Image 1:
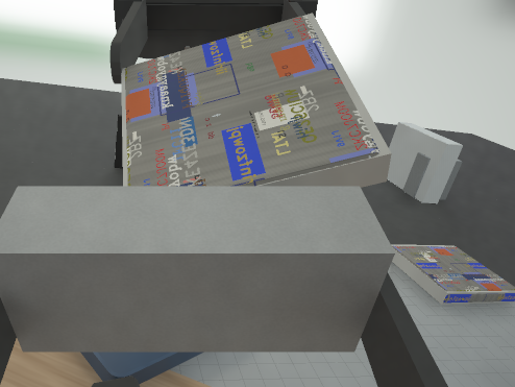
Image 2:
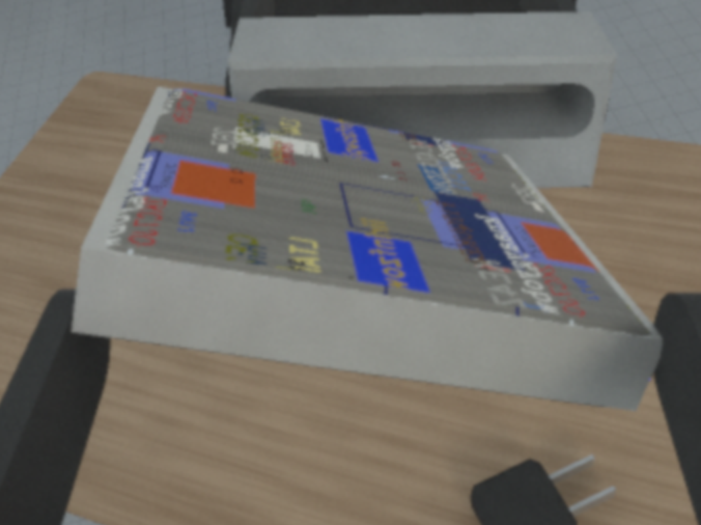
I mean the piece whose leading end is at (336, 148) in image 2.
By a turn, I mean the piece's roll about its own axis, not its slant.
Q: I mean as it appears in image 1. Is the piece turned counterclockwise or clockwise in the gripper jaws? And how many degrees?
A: counterclockwise, 14 deg
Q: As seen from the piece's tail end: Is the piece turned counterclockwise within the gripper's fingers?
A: no
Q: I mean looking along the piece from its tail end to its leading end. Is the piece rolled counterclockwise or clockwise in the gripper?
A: clockwise
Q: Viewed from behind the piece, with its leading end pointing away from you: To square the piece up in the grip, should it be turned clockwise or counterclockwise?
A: counterclockwise
